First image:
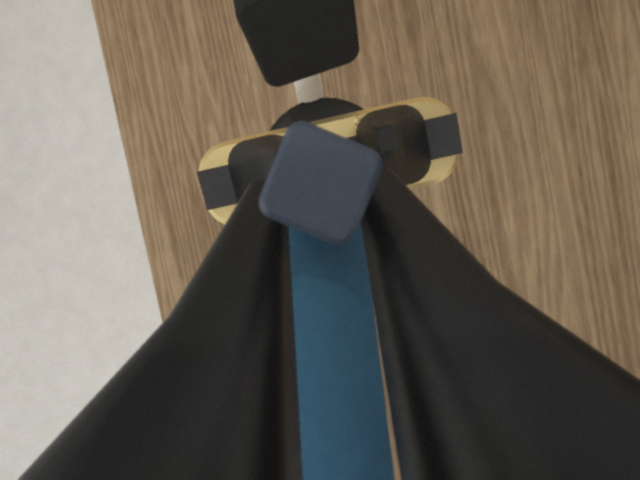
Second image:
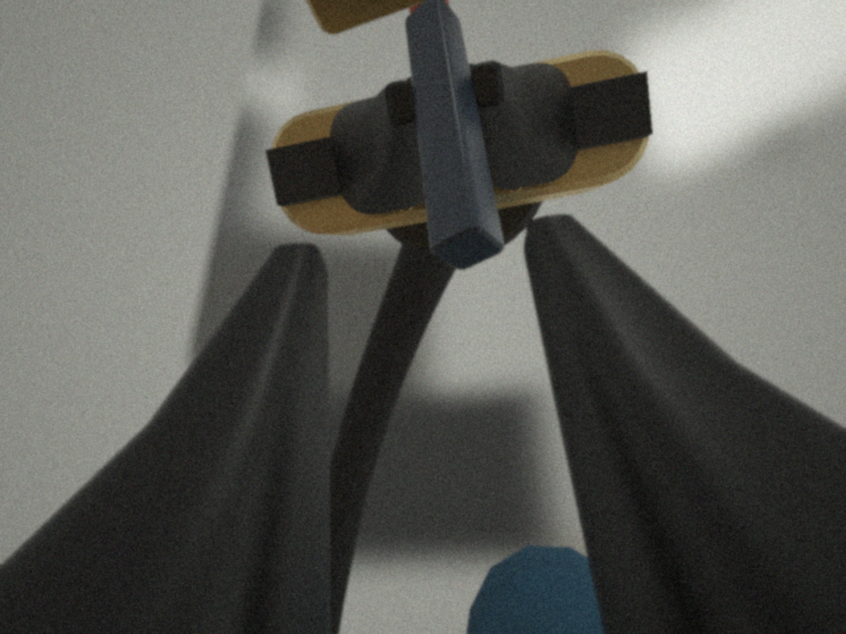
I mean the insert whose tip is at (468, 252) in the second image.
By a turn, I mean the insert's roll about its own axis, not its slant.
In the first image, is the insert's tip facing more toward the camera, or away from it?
away
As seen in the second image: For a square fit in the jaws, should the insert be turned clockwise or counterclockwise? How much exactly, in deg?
clockwise, 29°
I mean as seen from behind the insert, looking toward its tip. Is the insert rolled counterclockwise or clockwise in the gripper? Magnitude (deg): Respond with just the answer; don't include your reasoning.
clockwise, 29°
